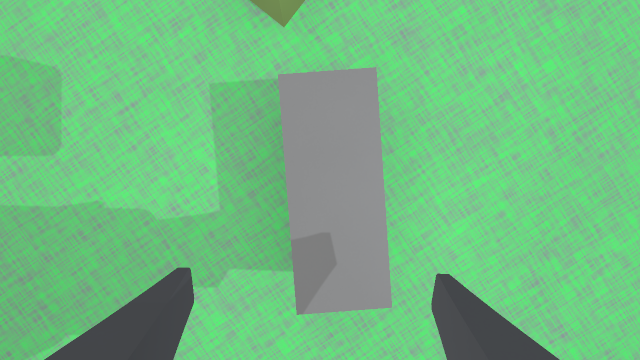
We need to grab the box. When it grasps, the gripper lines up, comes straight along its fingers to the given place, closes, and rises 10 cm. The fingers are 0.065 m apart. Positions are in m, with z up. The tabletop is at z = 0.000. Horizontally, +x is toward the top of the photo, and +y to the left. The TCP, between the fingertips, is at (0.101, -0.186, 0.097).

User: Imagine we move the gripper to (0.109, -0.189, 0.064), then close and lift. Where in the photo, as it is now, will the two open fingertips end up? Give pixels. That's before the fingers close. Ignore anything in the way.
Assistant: (229, 233) and (415, 237)

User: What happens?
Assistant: The fingers miss it, and close on air.

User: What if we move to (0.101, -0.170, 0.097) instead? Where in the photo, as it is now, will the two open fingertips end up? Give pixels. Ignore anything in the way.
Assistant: (130, 284) and (371, 289)

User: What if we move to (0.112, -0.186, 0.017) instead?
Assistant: (245, 208) and (384, 212)
